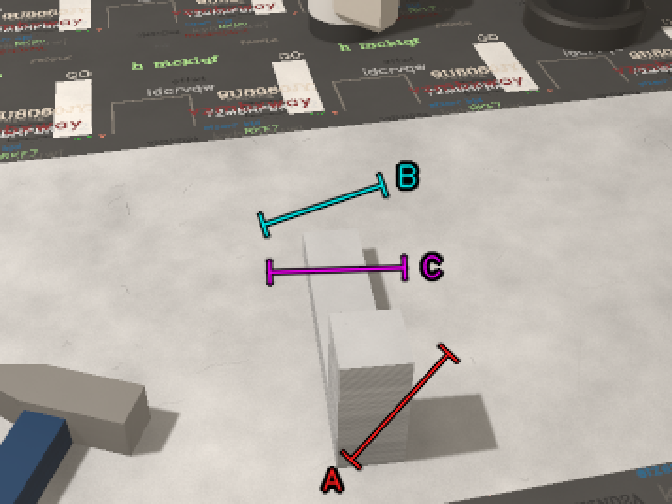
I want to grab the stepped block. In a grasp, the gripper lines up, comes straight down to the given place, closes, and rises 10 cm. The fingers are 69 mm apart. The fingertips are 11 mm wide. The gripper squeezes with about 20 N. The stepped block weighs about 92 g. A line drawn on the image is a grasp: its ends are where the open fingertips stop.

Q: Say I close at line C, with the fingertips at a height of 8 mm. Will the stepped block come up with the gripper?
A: Yes
